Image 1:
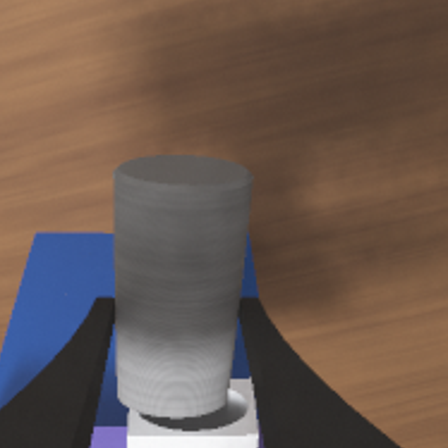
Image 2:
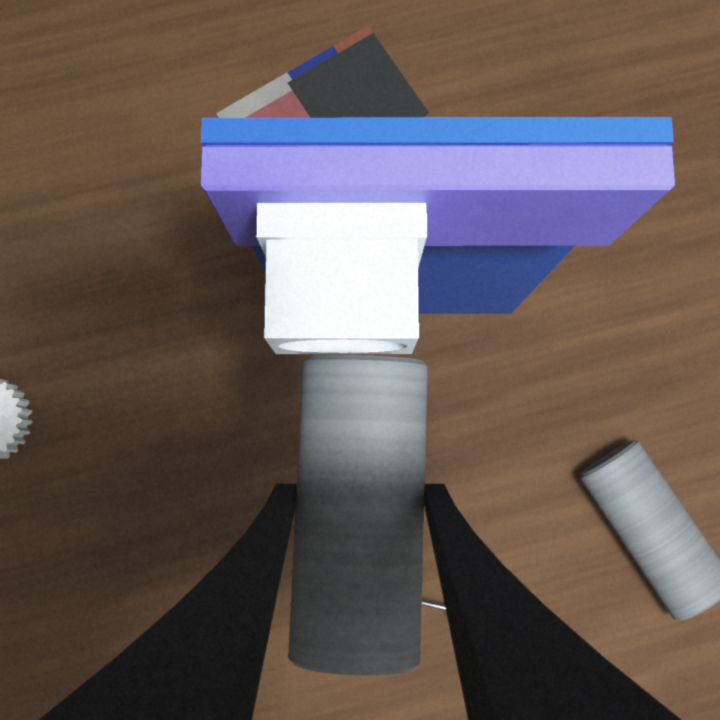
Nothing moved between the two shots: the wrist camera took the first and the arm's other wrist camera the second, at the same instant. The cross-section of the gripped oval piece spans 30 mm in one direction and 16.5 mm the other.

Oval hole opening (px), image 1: [192, 406]
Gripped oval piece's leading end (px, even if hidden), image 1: [172, 398]
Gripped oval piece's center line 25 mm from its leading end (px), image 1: [176, 329]
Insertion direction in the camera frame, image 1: [0.00, 0.86, 0.50]
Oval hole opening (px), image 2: [342, 346]
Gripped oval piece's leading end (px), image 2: [365, 359]
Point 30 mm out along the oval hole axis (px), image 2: [342, 473]
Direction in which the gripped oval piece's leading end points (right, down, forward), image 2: [0.04, -0.99, 0.12]
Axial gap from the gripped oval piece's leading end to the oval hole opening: 3.0 mm
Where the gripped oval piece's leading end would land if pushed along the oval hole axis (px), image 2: [365, 346]
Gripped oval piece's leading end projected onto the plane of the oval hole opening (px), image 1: [172, 405]
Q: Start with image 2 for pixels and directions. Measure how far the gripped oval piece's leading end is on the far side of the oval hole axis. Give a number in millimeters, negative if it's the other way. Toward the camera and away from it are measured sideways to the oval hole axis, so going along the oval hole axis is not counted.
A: 0.5
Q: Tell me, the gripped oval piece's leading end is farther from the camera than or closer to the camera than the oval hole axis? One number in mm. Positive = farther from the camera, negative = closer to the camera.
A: 0.5
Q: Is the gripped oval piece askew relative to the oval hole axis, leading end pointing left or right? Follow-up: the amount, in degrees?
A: 2° right
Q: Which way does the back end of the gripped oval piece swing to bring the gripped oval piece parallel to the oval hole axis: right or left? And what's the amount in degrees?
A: 2° right
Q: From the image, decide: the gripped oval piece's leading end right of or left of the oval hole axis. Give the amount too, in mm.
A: 5.3 mm right
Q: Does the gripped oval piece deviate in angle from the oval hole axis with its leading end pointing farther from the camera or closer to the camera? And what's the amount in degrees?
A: 2° closer
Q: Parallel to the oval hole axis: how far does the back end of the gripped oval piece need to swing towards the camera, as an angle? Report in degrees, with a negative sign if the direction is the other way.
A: 2
